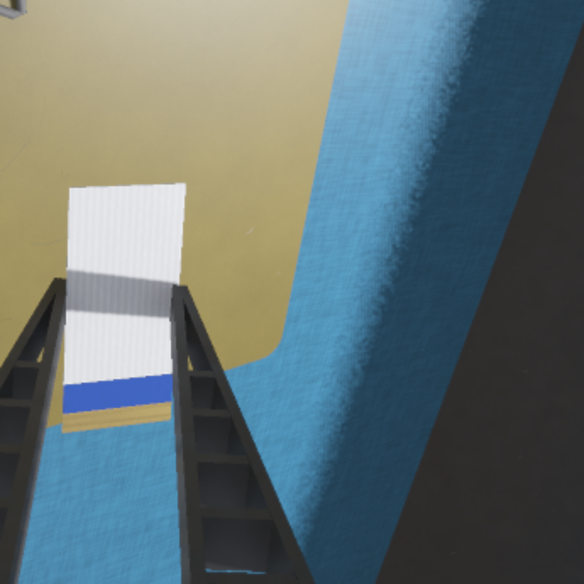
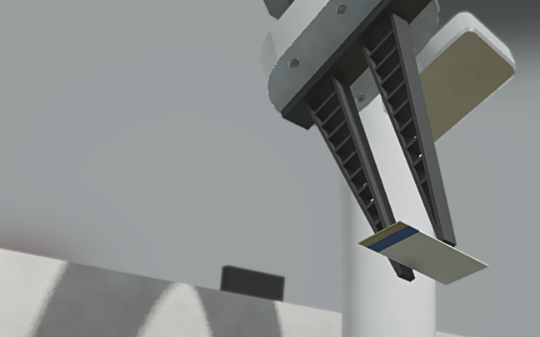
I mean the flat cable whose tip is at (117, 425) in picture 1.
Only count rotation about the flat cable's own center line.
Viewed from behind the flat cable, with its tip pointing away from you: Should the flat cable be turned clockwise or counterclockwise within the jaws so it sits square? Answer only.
Clockwise
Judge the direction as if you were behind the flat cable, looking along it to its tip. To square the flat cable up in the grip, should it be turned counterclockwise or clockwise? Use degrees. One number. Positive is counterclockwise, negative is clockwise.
-15
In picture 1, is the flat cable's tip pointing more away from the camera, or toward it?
Away
